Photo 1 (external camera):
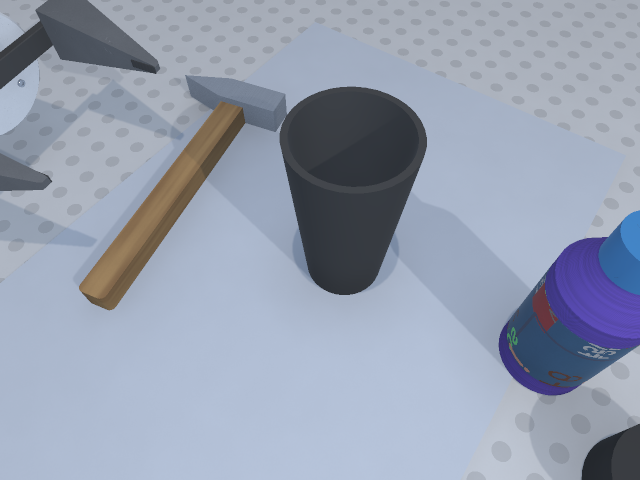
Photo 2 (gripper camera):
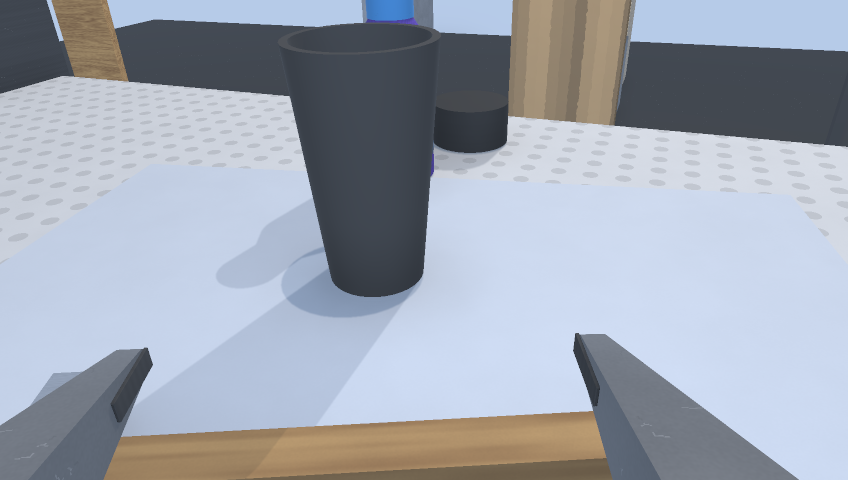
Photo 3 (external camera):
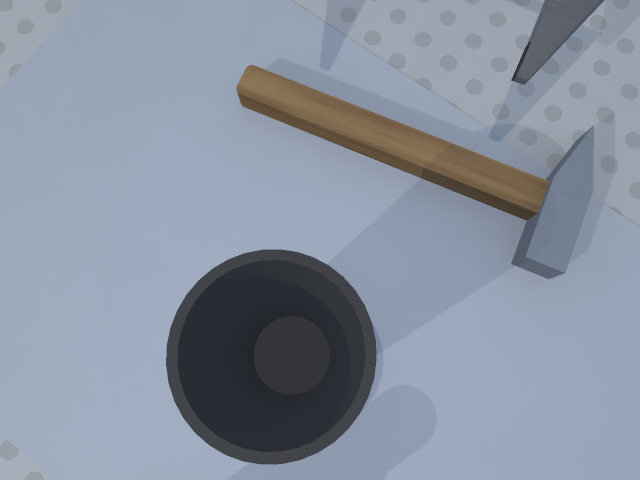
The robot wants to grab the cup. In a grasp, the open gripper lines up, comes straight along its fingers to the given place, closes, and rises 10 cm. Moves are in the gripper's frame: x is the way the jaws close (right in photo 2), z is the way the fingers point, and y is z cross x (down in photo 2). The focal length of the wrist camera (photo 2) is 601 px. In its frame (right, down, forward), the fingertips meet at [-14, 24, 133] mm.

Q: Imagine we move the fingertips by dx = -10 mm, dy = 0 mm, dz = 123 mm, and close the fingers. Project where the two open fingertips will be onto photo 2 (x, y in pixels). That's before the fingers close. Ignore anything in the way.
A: [242, 155] and [477, 148]

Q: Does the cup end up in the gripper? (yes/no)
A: no

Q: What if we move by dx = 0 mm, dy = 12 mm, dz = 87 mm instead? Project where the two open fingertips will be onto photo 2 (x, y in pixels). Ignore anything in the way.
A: [250, 222] and [512, 214]

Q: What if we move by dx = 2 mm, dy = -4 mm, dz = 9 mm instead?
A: [169, 315] and [576, 302]

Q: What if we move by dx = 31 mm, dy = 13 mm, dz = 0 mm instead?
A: [297, 394] and [701, 380]

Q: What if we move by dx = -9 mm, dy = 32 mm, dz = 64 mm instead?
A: [217, 305] and [493, 296]
